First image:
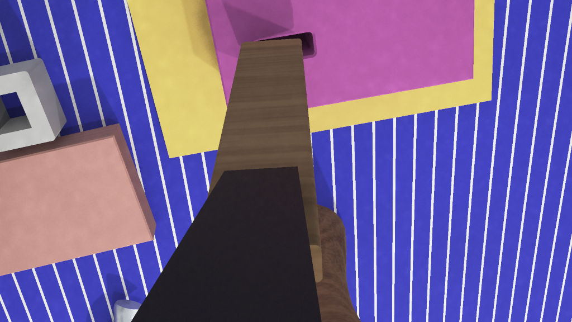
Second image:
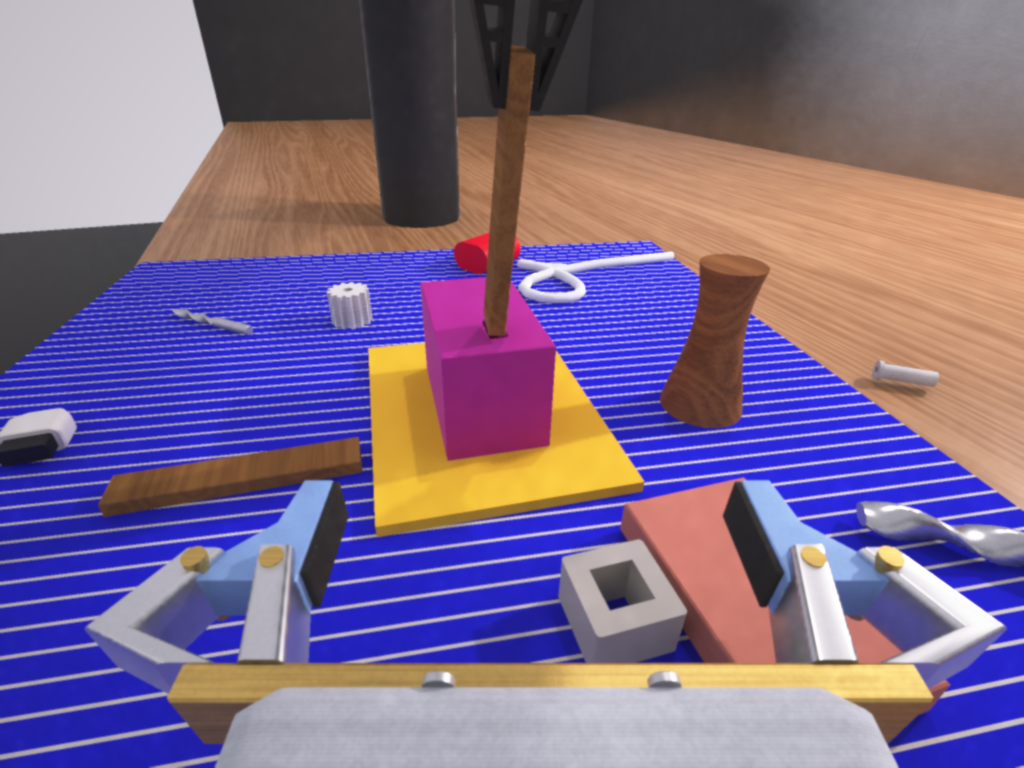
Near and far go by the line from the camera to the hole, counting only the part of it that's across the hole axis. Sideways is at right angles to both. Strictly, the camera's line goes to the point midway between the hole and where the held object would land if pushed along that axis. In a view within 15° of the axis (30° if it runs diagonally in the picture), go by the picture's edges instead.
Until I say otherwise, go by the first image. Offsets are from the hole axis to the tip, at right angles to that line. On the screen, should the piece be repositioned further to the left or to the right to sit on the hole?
It should be repositioned further to the right.

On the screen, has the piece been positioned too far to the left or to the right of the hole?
It has been positioned too far to the left.

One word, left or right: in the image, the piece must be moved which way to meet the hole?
right

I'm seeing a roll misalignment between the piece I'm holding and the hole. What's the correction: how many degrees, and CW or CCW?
4° CCW

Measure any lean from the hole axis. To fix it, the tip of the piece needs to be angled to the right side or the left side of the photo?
It needs to be angled to the left side.

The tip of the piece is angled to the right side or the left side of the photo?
It is angled to the right side.

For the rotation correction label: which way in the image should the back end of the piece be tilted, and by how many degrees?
Right, 8°

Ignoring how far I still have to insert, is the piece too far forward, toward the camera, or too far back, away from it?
It's too far forward.

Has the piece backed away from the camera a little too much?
No
